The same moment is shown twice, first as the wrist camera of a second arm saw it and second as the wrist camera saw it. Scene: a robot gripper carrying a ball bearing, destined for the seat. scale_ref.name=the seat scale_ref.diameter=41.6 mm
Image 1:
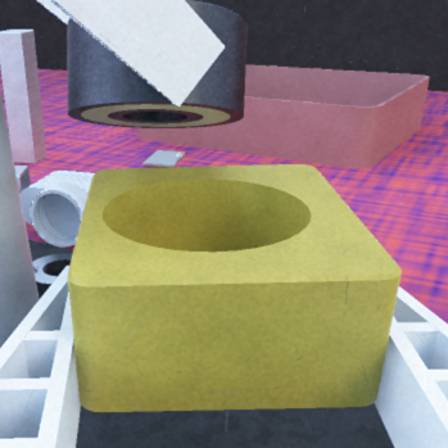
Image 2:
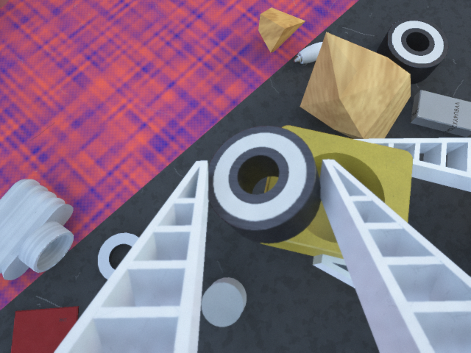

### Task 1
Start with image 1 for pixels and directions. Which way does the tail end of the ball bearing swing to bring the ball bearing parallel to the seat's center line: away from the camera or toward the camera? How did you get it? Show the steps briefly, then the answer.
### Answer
If it were straight, the ball bearing would be seen about 78° from end-on
It's seen about 98° from end-on
Its tail end leans 98 - 78 = 20° away from the camera, so its leading end points toward the camera
=> toward
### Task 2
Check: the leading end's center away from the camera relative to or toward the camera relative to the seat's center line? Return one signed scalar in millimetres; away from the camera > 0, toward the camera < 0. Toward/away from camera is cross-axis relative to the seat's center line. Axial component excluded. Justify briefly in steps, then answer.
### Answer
Image 1: leading end at (155, 116), seat at (205, 210)
Image 2: leading end at (270, 193), seat at (338, 196)
Let g be the gap along the axis, d the offset away from image 1's camera, and s the offset to the right in image 1
s ≈ -10.8 mm
In image 1 it looks 21.6 mm out along the axis: 0.94 g + 0.34 d + 0.02 s = 21.6
In image 2 it looks -18.3 mm across the axis (down is positive): -0.82 d - 0.57 s = -18.3
Solving: g = 12.4 mm, d = 29.8 mm
=> 29.8
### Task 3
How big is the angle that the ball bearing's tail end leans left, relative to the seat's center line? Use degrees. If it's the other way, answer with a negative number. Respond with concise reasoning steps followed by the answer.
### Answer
Leading end at (155, 116)
10 mm back along its center line: (156, 72)
If it were straight, that would be at (154, 71)
The difference has a component of 1.1 px right
At about 4.35 px/mm, that's 1.1 / 4.35 = 0.3 mm
Its tail end leans asin(0.3 / 10) = 2° that way, so its leading end points left
=> -2
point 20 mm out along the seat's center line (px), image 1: (207, 107)
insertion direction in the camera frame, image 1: [0.03, 0.87, 0.48]
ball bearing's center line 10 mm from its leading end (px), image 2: (264, 184)
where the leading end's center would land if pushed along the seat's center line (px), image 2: (267, 200)
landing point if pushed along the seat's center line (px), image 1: (156, 168)
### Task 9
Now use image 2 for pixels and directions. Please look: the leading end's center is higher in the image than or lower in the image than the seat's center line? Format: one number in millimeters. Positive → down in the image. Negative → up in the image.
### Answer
2.3
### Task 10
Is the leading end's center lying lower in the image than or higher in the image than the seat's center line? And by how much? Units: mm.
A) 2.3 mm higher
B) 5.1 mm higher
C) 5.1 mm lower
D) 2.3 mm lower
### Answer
D
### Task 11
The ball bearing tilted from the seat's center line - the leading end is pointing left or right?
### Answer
right
